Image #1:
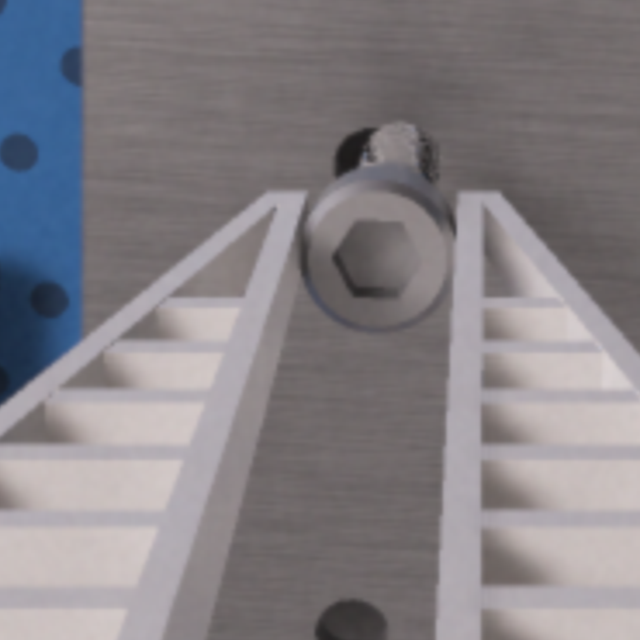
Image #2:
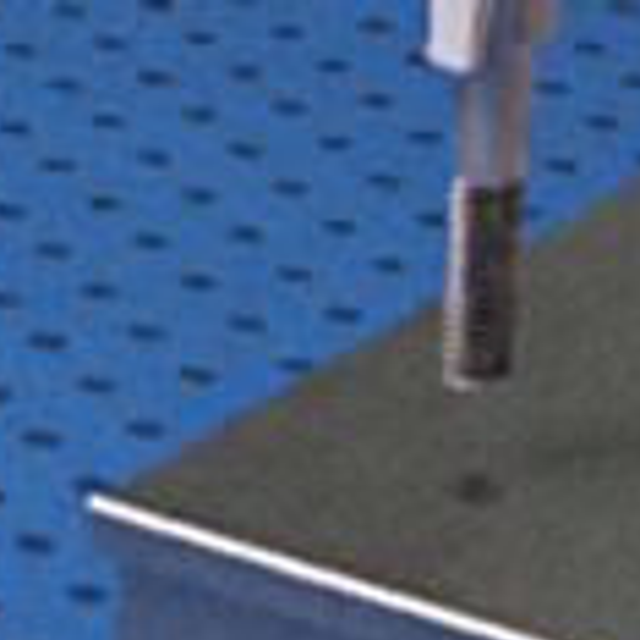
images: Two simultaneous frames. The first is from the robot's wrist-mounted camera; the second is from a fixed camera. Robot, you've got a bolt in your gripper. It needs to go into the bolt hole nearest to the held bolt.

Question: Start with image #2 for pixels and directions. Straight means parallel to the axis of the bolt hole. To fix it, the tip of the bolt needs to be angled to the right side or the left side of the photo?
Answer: It needs to be angled to the left side.
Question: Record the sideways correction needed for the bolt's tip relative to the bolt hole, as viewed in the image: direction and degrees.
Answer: Left, 3°
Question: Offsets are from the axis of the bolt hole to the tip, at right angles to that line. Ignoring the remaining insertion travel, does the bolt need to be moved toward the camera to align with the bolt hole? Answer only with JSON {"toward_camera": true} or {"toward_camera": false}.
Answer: {"toward_camera": true}
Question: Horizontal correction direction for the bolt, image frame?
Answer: right
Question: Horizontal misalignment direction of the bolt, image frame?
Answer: left
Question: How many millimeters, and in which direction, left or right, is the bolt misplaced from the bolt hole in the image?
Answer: 1.9 mm, left
